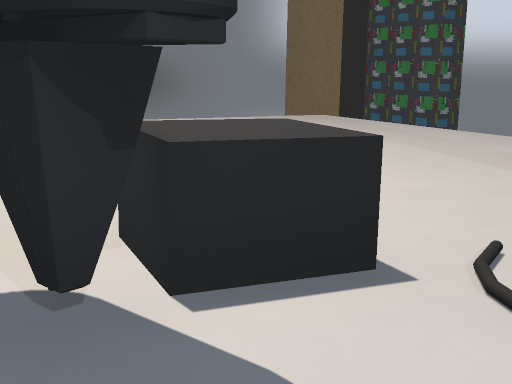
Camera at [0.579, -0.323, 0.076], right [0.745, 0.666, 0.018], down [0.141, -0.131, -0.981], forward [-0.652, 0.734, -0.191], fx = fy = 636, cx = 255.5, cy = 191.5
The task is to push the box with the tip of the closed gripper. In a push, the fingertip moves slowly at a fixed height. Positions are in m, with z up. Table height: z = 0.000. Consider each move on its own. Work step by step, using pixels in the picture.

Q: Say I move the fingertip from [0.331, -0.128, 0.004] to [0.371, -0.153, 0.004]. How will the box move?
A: Center of mass: [238, 190]
Path: [142, 211] to [154, 235]
Looking along the push, its line passes 0.032 m right of the center of mass.
Pushing on the right turns it counterclockwise.
Answer: It slides, and turns counterclockwise by about 30° (seen from above).

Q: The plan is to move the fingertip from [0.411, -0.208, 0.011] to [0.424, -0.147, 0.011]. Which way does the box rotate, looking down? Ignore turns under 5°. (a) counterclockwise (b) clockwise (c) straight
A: Center of mass: [238, 190]
Path: [100, 267] to [257, 240]
Looking along the push, its line passes 0.024 m right of the center of mass.
Pushing on the right turns it counterclockwise.
Answer: a

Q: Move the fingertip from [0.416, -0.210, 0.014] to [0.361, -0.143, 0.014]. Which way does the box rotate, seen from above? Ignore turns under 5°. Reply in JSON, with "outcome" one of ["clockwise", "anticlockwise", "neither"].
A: Center of mass: [238, 190]
Path: [104, 266] to [157, 207]
Looking along the push, its line passes 0.038 m left of the center of mass.
Pushing on the left turns it clockwise.
Answer: {"outcome": "clockwise"}
